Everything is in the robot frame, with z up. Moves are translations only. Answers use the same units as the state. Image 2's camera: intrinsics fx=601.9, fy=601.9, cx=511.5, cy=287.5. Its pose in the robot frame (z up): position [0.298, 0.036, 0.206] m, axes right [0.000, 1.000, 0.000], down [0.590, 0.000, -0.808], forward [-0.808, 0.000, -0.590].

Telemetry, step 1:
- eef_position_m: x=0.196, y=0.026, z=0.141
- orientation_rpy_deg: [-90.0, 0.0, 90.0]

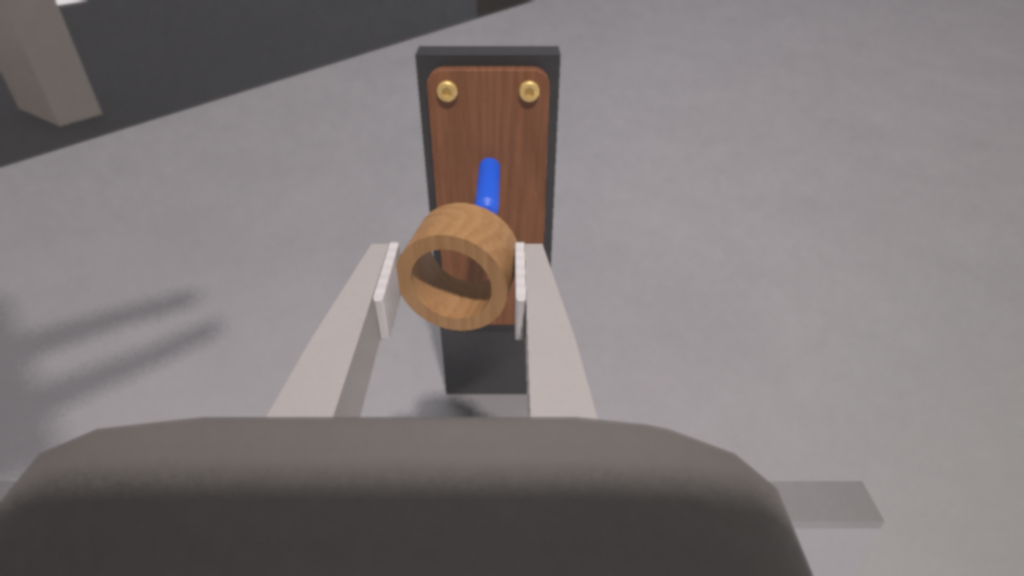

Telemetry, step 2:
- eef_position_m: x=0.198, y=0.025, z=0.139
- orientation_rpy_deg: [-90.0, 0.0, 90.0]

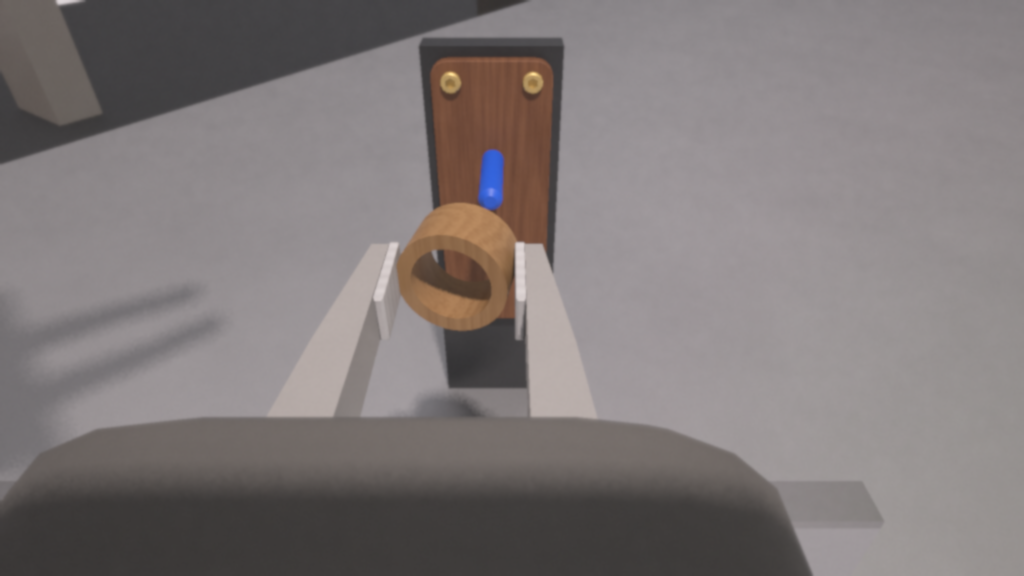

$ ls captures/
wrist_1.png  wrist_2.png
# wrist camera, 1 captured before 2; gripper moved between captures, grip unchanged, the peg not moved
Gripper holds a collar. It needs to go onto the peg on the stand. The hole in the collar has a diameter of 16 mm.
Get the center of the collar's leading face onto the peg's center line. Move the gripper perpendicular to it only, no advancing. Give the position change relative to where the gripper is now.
x=0.000, y=0.004, z=-0.005
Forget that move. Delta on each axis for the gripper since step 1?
x=0.002, y=-0.001, z=-0.002
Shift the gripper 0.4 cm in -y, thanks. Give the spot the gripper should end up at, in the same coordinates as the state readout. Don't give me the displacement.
x=0.198, y=0.021, z=0.139
